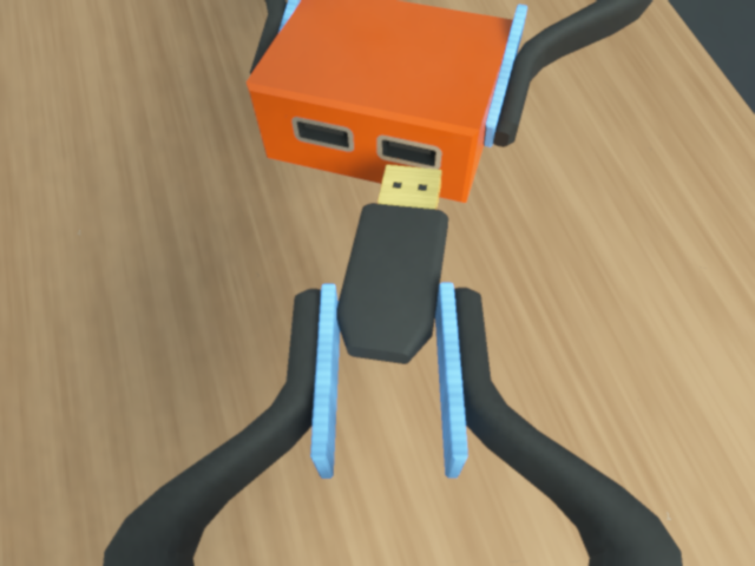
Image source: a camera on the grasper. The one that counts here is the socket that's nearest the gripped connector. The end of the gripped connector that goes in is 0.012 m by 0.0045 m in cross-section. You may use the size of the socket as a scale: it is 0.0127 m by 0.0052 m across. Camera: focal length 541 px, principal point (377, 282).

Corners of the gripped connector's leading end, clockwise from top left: (386, 164), (441, 169), (441, 183), (387, 178)
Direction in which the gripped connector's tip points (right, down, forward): [0.18, -0.83, 0.52]
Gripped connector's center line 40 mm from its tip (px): (381, 338)
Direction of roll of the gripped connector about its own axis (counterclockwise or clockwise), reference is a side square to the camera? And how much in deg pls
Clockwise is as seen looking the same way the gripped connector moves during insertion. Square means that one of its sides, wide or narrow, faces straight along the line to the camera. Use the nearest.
Counterclockwise, 8.3°
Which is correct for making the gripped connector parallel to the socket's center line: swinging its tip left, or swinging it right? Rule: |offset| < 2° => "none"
Right
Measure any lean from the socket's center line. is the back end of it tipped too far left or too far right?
right
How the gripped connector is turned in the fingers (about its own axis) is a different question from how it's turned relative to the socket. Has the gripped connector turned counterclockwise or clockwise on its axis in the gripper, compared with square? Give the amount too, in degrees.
Counterclockwise, 2.5°
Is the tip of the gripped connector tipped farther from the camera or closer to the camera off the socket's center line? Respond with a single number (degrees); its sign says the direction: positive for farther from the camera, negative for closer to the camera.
2.5
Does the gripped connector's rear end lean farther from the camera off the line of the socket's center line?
No
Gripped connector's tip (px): (413, 174)
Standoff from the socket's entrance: 7 mm
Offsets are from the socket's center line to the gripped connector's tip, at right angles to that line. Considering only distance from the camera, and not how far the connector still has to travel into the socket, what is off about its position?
It is too close to the camera
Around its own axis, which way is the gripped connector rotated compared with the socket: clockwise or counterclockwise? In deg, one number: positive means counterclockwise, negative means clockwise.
2.6
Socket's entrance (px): (408, 153)
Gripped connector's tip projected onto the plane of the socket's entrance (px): (422, 151)
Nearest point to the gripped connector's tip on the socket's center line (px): (399, 175)
